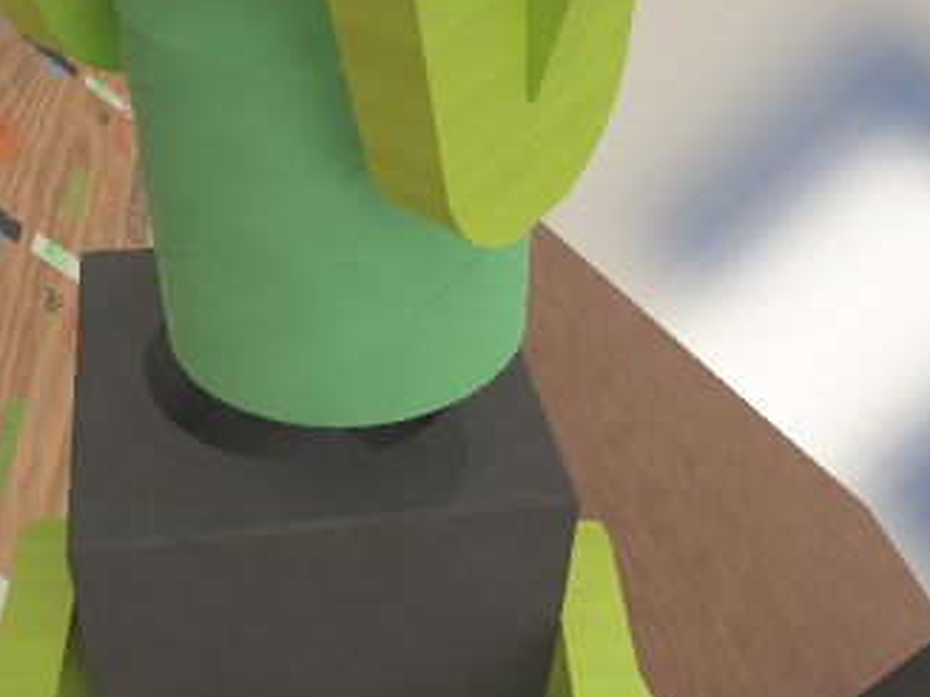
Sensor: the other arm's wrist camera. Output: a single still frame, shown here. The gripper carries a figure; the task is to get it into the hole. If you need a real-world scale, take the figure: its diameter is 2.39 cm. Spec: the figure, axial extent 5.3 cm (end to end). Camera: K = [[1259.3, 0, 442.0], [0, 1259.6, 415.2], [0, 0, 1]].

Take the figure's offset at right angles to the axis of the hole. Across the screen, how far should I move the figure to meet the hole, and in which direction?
3.0 mm to the left
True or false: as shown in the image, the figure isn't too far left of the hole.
True
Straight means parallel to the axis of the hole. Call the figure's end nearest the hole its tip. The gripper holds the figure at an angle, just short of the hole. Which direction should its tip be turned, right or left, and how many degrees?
Left, 2 degrees
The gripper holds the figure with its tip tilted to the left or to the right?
The tip is tilted to the right.
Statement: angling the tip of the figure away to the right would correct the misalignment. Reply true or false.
false
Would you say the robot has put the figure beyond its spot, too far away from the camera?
No
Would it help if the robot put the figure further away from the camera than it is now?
Yes
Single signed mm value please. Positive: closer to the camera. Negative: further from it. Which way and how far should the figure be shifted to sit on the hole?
-7.5
